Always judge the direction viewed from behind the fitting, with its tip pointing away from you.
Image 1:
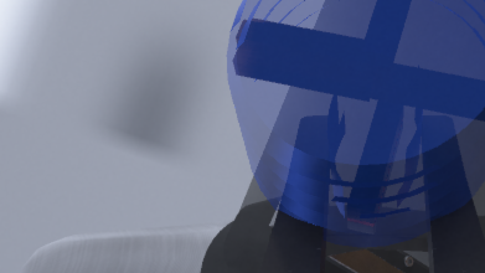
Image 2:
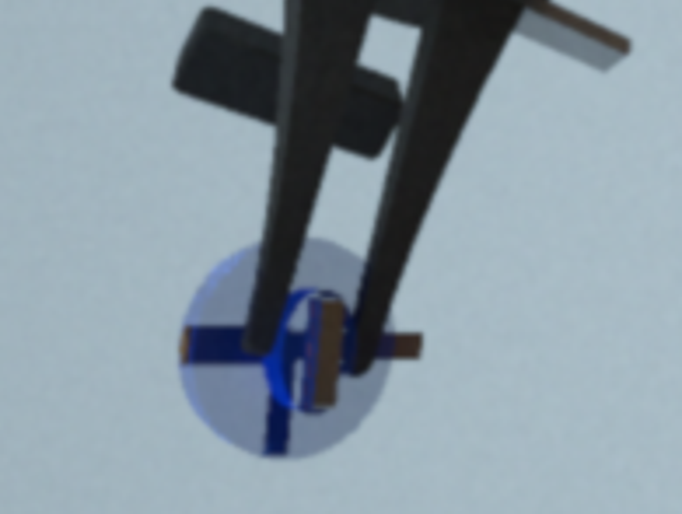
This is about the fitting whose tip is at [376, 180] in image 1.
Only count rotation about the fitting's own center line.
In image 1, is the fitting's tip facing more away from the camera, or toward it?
Away

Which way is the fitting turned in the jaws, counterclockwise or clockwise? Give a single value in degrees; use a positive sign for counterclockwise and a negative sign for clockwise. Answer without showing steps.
-14.0
